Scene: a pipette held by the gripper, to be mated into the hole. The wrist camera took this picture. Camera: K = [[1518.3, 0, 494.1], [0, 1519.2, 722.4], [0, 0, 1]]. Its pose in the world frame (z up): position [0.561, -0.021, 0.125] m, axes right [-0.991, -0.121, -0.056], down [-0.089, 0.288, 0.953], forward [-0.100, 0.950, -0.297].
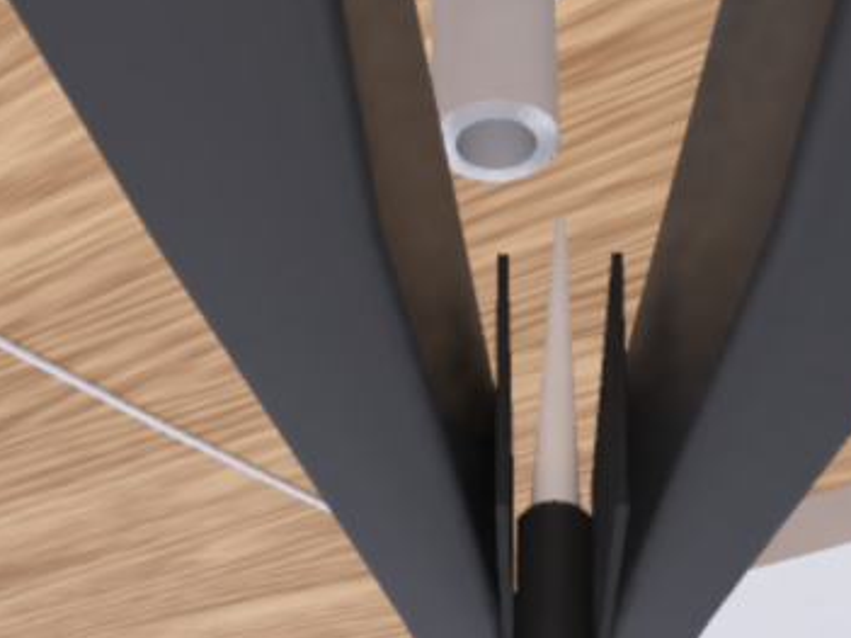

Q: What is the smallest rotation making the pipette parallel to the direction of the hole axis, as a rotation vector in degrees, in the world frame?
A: [0, -3, 0]

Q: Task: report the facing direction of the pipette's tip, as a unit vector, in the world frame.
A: [0.03, -0.02, -1.00]

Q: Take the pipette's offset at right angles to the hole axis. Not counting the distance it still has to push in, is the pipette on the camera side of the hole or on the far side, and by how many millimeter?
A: On the camera side, 2.6 mm.

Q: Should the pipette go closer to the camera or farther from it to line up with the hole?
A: Farther

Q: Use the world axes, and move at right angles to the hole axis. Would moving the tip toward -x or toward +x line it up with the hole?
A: +x

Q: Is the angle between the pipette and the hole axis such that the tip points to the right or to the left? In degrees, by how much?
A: right, 3°
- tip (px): [560, 219]
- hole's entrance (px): [496, 144]
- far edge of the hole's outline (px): [497, 169]
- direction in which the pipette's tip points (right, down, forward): [0.03, -0.96, 0.27]
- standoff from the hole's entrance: 11.4 mm
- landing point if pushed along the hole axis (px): [557, 127]
